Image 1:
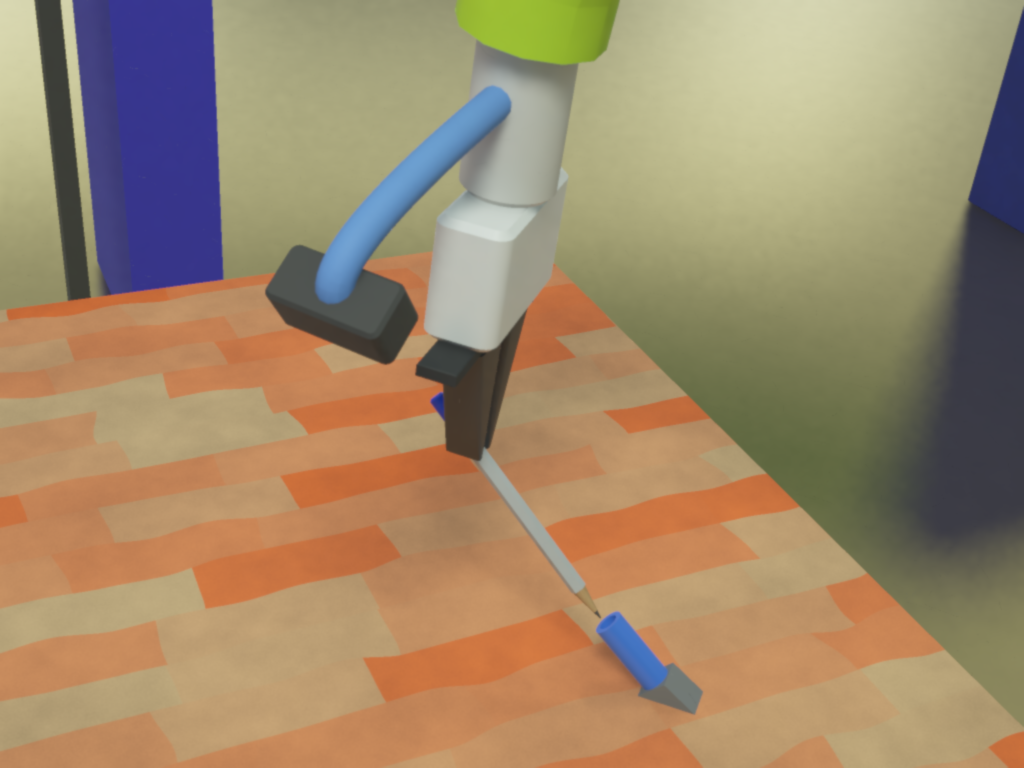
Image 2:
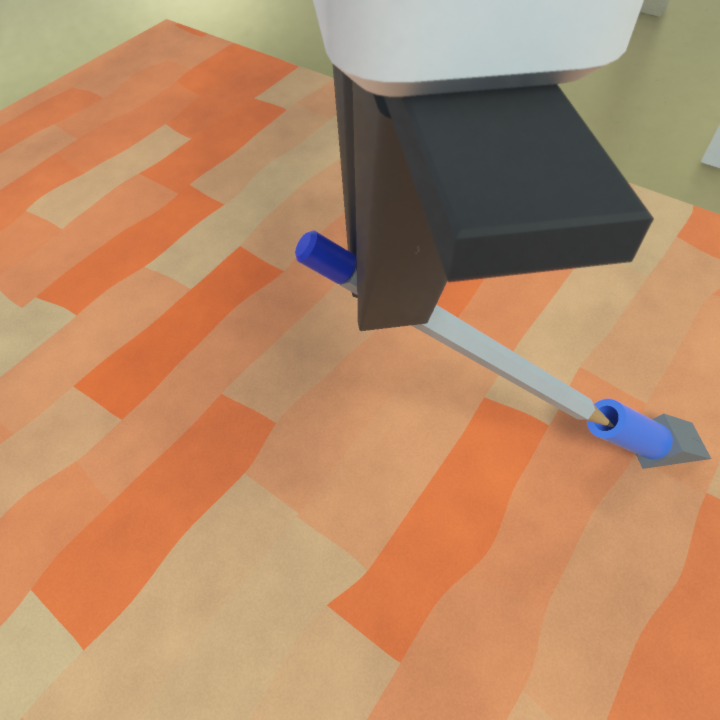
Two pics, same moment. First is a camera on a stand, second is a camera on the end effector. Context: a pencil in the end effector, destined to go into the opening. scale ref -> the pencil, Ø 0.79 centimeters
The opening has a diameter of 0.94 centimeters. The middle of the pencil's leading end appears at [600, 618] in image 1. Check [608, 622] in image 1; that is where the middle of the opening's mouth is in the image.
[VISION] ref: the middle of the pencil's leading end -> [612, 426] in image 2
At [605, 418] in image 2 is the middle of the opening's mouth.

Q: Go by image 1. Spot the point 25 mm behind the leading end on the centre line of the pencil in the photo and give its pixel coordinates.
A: [569, 576]
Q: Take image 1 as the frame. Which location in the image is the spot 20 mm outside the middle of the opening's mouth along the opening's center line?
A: [582, 591]
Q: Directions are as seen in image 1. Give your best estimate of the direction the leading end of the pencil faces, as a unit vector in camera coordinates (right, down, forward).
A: [0.59, 0.80, 0.11]
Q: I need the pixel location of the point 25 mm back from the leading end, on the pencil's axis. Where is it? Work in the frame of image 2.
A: [571, 401]
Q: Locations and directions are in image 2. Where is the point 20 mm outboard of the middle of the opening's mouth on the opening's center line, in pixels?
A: [576, 404]
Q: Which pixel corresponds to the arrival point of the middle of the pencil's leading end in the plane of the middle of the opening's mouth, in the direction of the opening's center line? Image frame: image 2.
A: [622, 430]
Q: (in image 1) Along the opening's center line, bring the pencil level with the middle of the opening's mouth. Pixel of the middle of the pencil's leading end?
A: [609, 628]
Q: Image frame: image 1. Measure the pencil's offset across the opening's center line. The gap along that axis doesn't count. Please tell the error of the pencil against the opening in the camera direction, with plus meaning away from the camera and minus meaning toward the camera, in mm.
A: -7.4 mm
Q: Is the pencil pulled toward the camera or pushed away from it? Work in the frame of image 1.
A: pulled
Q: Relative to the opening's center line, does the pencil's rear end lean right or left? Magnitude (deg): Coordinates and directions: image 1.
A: Right, 3.1°
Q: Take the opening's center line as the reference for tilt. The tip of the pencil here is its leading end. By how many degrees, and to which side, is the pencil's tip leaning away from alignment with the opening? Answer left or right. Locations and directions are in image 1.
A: 3.1 degrees, left
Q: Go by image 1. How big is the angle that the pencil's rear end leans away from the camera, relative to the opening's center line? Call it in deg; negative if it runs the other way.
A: 3.9
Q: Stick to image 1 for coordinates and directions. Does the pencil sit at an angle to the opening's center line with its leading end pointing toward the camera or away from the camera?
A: Toward
